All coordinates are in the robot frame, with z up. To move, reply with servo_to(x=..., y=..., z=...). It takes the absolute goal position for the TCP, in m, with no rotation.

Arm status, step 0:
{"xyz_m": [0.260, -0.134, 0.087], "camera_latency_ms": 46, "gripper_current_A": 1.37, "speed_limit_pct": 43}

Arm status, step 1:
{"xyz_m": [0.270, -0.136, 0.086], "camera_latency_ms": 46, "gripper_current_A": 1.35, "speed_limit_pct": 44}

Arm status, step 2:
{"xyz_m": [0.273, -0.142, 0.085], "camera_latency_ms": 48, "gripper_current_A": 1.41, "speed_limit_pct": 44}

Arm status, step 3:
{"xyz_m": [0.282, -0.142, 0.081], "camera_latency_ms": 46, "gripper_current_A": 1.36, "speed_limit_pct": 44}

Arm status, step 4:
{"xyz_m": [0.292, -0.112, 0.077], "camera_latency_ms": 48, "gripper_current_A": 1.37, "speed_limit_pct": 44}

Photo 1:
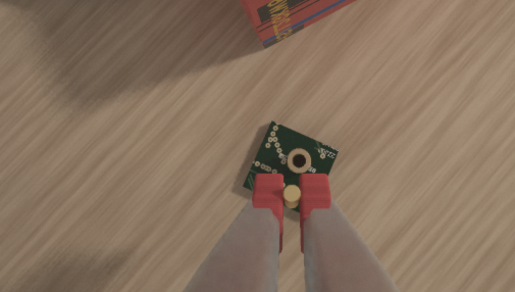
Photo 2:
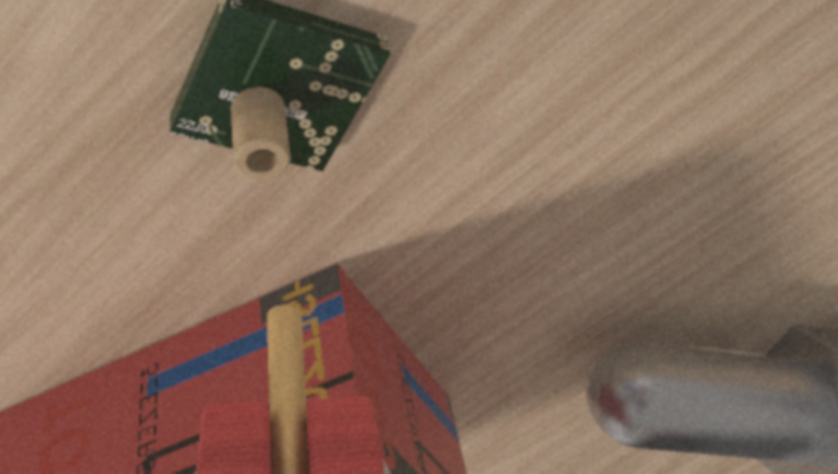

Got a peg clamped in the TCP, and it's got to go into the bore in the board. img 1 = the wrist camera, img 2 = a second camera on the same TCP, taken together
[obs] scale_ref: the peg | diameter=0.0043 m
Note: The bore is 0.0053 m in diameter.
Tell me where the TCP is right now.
[0.292, -0.112, 0.077]
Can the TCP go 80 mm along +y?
servo_to(x=0.292, y=-0.032, z=0.077)
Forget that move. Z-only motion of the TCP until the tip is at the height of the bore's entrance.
servo_to(x=0.292, y=-0.112, z=0.035)
